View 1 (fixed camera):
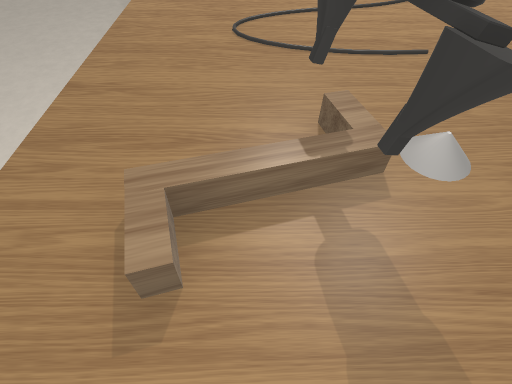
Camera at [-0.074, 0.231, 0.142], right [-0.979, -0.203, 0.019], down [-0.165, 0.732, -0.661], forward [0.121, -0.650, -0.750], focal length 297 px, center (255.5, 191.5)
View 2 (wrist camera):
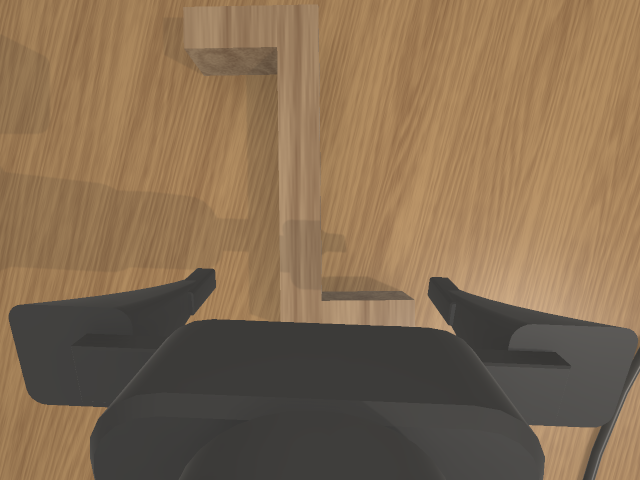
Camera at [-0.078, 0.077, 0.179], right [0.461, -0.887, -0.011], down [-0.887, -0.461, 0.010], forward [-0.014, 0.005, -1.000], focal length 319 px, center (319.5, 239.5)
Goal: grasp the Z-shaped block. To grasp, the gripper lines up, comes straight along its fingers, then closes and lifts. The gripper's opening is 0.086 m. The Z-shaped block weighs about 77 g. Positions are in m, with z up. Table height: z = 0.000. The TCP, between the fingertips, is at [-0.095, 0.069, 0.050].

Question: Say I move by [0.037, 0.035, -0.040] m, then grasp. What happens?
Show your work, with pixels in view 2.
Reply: Open fingertips: [214, 176] and [376, 181]
Their height above the table: 0.010 m
Way in: clear.
The fingers overlap it by 0.018 m from their tips.
Width at the pads: 0.020 m
Once gripped, the pads press on it head-on.
Weight: about 77 g
Center of mass: [301, 179]
The pads can hold that.
Answer: It's held firmly, and lifts cleanly.

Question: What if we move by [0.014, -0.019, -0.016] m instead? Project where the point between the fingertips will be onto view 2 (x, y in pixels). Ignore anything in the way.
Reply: [373, 270]

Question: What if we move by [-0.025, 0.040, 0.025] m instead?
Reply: [178, 306]

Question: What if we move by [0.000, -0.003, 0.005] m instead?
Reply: [329, 288]
